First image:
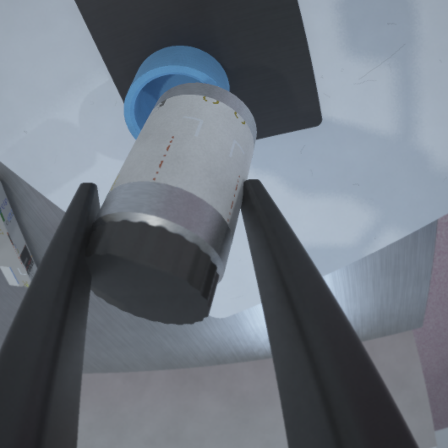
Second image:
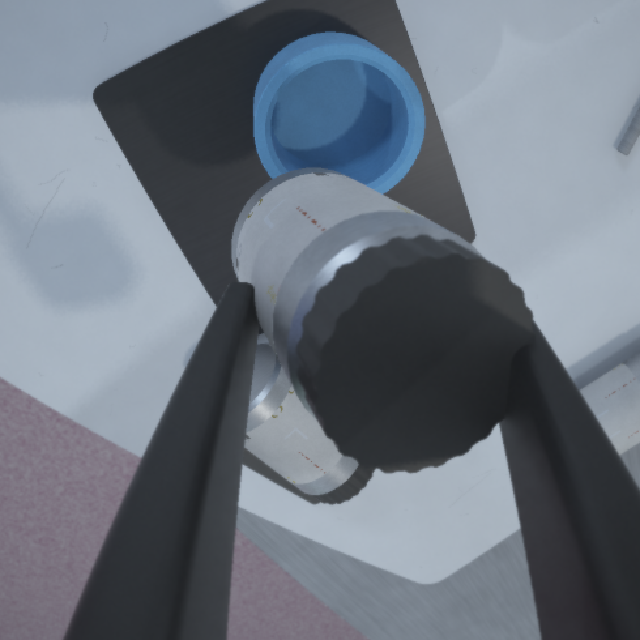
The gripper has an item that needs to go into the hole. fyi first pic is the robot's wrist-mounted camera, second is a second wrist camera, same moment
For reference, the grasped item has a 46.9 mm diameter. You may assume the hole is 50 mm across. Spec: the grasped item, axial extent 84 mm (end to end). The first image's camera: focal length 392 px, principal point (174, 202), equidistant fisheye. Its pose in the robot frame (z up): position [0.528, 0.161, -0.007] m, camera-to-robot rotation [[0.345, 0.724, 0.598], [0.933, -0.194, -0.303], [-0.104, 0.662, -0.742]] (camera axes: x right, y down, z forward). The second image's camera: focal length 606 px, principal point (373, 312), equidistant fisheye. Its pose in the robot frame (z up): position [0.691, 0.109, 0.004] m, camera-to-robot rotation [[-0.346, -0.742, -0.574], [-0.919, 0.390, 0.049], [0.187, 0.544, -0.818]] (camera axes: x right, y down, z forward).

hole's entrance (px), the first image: (176, 115)
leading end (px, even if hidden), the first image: (204, 124)
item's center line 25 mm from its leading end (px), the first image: (190, 163)
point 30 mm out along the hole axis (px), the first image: (170, 143)
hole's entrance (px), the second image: (341, 128)
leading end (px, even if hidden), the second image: (307, 244)
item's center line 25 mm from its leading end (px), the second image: (332, 269)
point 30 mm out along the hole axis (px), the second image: (354, 154)
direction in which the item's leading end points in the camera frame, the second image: [-0.36, -0.37, 0.85]
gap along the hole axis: 46 mm
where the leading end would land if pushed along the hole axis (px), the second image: (296, 188)
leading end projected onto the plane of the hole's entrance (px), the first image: (208, 82)

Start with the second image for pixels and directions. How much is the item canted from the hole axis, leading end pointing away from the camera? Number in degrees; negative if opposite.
7

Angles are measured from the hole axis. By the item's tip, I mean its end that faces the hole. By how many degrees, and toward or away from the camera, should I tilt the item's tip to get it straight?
7 degrees, toward the camera.

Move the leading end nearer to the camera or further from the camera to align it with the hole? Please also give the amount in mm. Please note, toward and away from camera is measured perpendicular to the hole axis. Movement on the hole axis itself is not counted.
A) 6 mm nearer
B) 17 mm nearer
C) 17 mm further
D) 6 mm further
B

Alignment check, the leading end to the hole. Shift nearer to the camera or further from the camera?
nearer

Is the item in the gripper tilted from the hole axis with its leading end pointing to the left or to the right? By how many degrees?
13° left

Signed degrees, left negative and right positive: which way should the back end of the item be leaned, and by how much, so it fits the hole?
-13°

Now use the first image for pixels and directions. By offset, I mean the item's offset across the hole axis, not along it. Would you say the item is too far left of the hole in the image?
No

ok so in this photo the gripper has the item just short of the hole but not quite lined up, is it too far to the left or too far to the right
too far to the right
